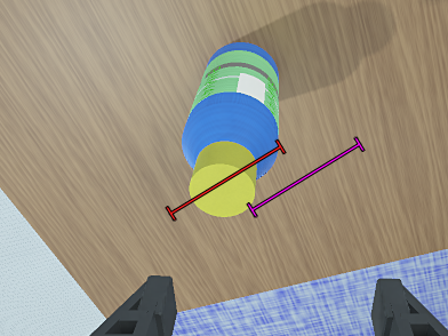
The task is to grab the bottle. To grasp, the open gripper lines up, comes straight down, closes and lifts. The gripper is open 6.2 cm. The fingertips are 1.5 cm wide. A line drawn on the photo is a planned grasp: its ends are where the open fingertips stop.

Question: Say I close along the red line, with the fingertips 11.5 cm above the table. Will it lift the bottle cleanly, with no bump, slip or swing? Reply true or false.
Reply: true
